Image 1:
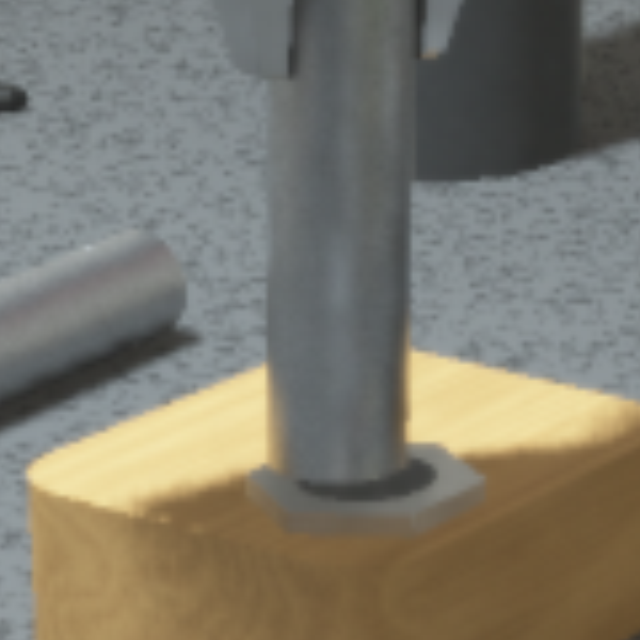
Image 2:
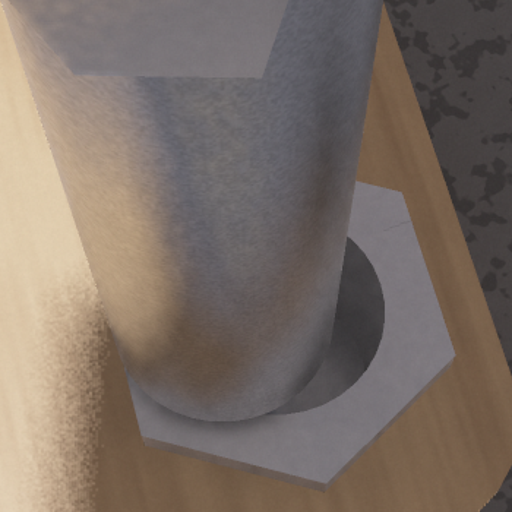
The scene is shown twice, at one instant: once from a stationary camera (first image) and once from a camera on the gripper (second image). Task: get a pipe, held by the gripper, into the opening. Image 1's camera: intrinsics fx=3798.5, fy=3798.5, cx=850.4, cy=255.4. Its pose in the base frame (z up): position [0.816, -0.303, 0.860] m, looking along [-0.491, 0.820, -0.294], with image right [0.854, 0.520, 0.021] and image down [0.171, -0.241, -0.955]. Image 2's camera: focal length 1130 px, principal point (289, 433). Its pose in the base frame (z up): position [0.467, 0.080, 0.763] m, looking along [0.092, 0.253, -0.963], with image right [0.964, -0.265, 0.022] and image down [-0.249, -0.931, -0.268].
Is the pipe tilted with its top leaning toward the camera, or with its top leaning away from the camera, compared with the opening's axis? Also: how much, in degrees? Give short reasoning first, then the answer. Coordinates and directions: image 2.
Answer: If it were straight, the pipe would be seen about 22° from end-on
It's seen about 23° from end-on
Its top leans 23 - 22 = 1° away from the camera, so its bottom points toward the camera
Answer: away, 1°
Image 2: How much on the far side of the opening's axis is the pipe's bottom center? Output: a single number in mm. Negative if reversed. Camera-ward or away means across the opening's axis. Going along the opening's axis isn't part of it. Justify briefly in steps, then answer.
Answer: Image 2: bottom at (223, 316), opening at (275, 309)
Image 1: bottom at (337, 459), opening at (365, 476)
Let g be the gap along the axis, d the offset away from image 2's camera, and s the offset to the right in image 2
s ≈ -5.1 mm
In image 2 it looks -0.8 mm out along the axis: 0.37 g + 0.93 d + 0.06 s = -0.8
In image 1 it looks 2.6 mm out along the axis: 0.94 g + 0.22 d - 0.27 s = 2.6
Solving: g = 1.6 mm, d = -1.2 mm
Answer: -1.2
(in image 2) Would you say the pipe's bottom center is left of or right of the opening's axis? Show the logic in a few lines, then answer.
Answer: Bottom at (223, 316), opening at (275, 309)
Gap along the axis ≈ 1.5 mm
Pushed straight in, it lands at (223, 322)
Its miss has a component of 52.4 px left
Scale that way ≈ 10.21 px/mm
Offset = 52.4 / 10.21 = 5.1 mm
Answer: left
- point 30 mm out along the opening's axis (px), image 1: (362, 285)
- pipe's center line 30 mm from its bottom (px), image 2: (209, 150)
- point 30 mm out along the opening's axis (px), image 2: (280, 155)
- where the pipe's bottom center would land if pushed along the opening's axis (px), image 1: (338, 469)
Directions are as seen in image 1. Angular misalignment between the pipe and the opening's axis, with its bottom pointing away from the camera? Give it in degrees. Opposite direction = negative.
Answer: -1
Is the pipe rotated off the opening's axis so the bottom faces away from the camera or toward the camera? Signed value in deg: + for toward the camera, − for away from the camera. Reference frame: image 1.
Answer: 1
